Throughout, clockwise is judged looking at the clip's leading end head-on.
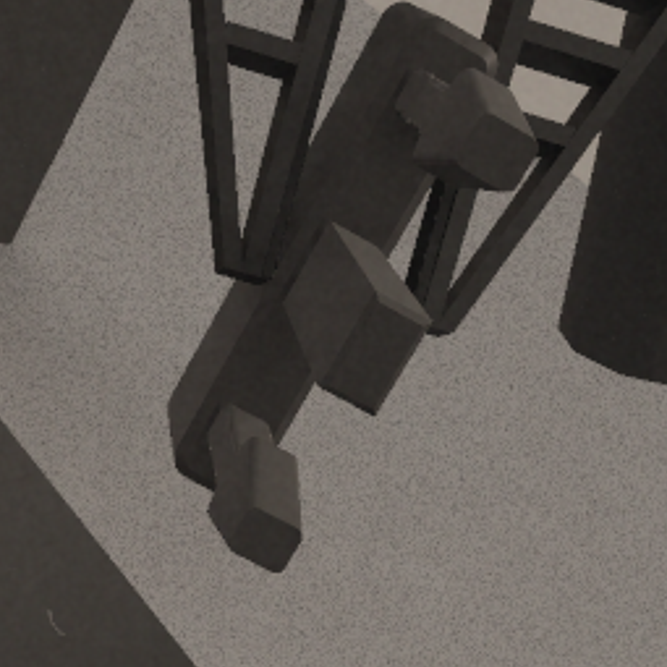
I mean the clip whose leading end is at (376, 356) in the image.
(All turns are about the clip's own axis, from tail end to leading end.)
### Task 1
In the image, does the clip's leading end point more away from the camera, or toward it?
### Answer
Toward
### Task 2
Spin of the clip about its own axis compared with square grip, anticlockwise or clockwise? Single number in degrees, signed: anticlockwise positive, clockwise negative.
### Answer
-12
